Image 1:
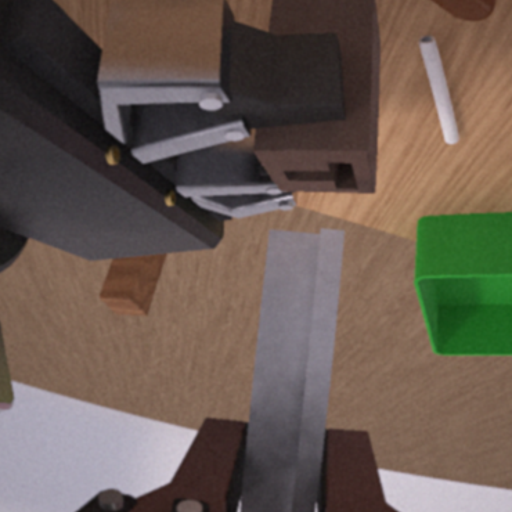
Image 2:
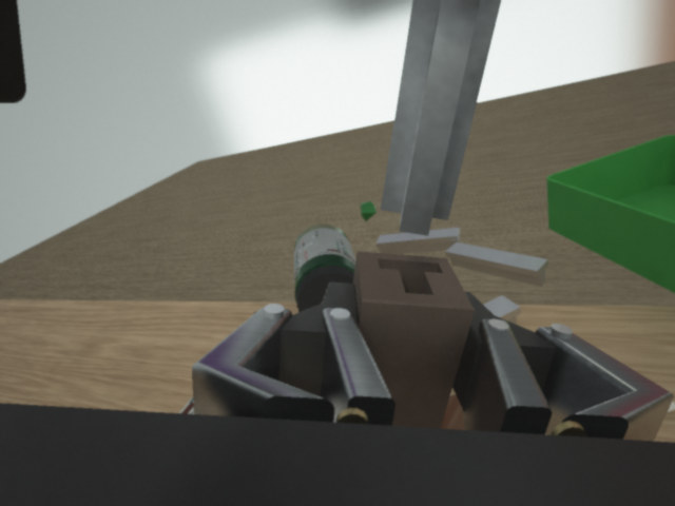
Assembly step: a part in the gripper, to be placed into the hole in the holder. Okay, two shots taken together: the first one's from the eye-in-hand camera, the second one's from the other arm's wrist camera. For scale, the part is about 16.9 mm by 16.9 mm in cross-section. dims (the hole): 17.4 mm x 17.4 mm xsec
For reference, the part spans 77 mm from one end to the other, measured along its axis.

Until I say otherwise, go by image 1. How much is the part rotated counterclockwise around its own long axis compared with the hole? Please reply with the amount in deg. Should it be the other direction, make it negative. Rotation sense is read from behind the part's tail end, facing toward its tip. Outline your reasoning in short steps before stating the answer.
Across its tip, its midline runs from (270, 232) to (342, 239)
Matched to the hole, that would run from (271, 234) to (341, 238)
So it's rolled about 10° clockwise
Answer: -10

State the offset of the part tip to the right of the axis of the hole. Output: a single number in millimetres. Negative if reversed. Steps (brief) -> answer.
Tip at (306, 236), hole at (320, 176)
Gap along the axis ≈ 16.4 mm
Pushed straight in, it lands at (311, 171)
Its miss has a component of 8.7 px left
Scale that way ≈ 4.1 px/mm
Offset = 8.7 / 4.1 = 2.1 mm
Answer: -2.1

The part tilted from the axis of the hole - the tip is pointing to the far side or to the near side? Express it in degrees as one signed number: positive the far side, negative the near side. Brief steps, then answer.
Tip at (306, 236)
50 mm back along its center line: (284, 450)
If it were straight, that would be at (286, 451)
The difference has a component of 0.4 px to the far side
At about 0.7 px/mm, that's 0.4 / 0.7 = 0.6 mm
Its tail end leans asin(0.6 / 50) = 1° that way, so its tip points to the near side
Answer: -1

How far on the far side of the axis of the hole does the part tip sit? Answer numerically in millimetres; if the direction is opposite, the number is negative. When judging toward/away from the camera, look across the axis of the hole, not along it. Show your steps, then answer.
Image 1: tip at (306, 236), hole at (320, 176)
Image 2: tip at (413, 219), hole at (413, 276)
Let g be the gap along the axis, d the offset away from image 1's camera, and s the offset to the right in image 1
s ≈ -2.1 mm
In image 1 it looks 14.3 mm out along the axis: 0.93 g + 0.36 d = 14.3
In image 2 it looks -2.5 mm across the axis (right is positive): 1.0 d - 0.07 s = -2.5
Solving: g = 16.4 mm, d = -2.6 mm
Answer: -2.6

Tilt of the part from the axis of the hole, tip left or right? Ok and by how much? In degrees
1° right
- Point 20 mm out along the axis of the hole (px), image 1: (313, 254)
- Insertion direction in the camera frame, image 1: [0.09, -0.99, 0.08]
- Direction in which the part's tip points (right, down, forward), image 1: [0.10, -0.99, 0.06]
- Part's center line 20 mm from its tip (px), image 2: (430, 135)
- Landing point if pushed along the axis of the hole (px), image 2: (403, 278)

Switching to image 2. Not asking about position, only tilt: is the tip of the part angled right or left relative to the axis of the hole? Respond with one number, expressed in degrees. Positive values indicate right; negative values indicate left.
-1

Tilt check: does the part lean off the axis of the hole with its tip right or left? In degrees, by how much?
1° left

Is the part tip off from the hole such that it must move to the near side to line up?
No

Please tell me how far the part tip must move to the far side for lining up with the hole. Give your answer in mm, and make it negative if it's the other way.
2.3
